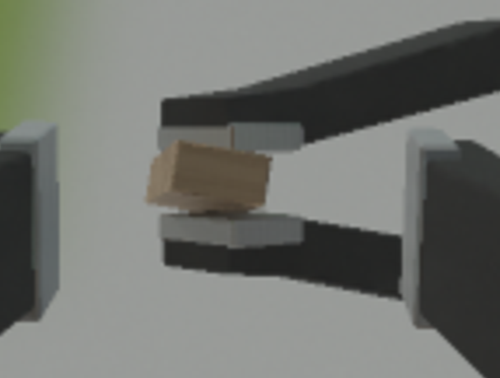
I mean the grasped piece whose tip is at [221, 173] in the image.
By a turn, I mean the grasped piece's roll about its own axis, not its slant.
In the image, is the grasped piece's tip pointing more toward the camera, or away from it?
toward
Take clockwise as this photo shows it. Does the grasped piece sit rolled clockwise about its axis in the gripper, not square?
yes
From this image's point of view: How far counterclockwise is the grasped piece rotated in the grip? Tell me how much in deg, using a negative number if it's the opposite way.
-10.9
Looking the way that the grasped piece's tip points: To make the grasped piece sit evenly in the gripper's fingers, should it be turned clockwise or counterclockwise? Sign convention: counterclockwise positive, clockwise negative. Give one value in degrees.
-10.9
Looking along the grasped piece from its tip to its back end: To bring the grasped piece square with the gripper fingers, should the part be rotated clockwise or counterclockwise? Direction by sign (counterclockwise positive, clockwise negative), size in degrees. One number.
10.9
